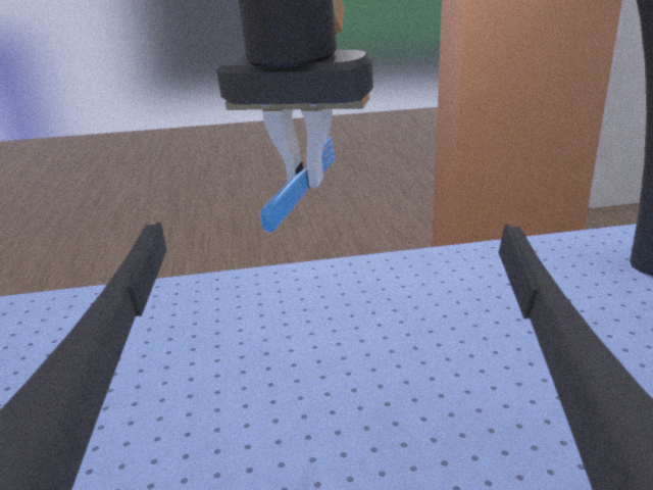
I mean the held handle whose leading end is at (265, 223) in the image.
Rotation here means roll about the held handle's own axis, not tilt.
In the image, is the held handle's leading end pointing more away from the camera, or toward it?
Toward
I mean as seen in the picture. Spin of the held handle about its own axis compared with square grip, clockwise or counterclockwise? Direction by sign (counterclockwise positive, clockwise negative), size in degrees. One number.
7
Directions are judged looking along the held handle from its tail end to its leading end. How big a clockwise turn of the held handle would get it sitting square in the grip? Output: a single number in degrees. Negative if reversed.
-7
